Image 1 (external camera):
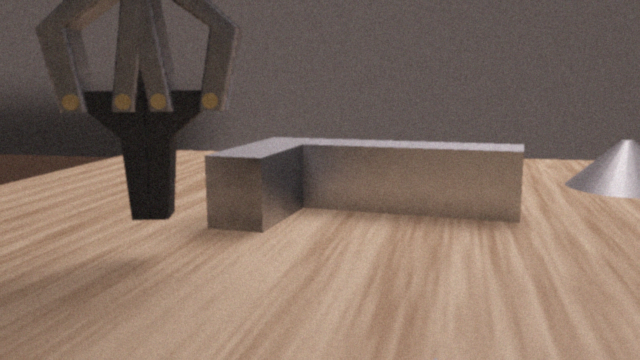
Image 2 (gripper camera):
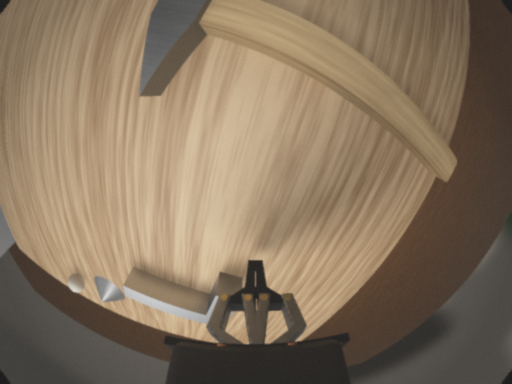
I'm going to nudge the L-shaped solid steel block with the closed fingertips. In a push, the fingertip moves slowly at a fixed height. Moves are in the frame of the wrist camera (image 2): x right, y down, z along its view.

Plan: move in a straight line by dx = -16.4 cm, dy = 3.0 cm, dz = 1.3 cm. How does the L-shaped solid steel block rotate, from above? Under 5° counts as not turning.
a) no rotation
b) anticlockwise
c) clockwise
a

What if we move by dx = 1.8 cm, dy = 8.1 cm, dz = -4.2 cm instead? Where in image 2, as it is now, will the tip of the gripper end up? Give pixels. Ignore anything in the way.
[279, 371]

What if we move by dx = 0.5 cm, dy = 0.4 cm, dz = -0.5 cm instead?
[261, 271]
